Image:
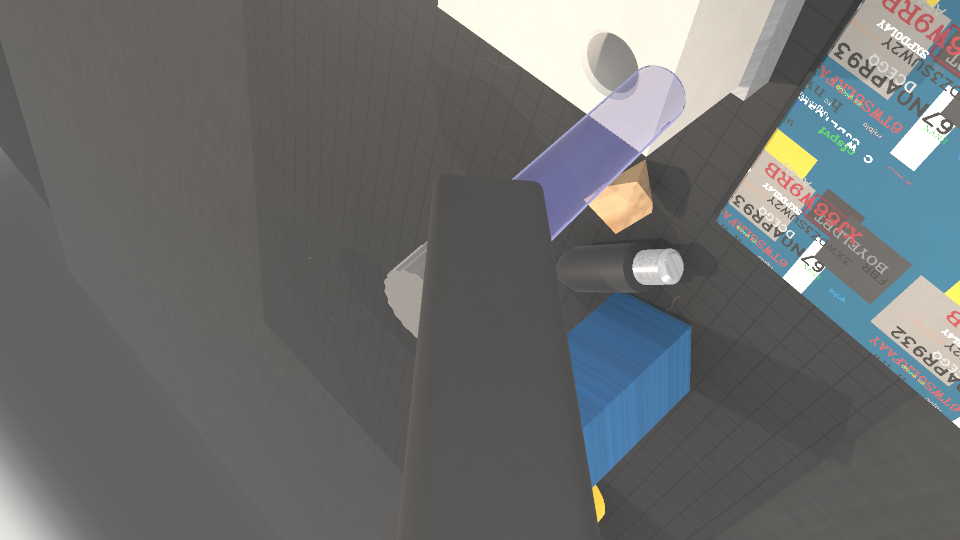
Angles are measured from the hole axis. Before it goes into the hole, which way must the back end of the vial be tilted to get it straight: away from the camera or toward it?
The back end must be tilted 6° away from the camera.

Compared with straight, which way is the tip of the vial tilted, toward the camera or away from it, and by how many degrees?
Away from the camera, 6°

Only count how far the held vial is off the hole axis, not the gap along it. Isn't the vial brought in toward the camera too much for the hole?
Yes

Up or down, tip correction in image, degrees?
Down 5°

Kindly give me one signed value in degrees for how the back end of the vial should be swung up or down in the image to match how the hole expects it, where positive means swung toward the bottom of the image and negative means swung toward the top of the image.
-5°
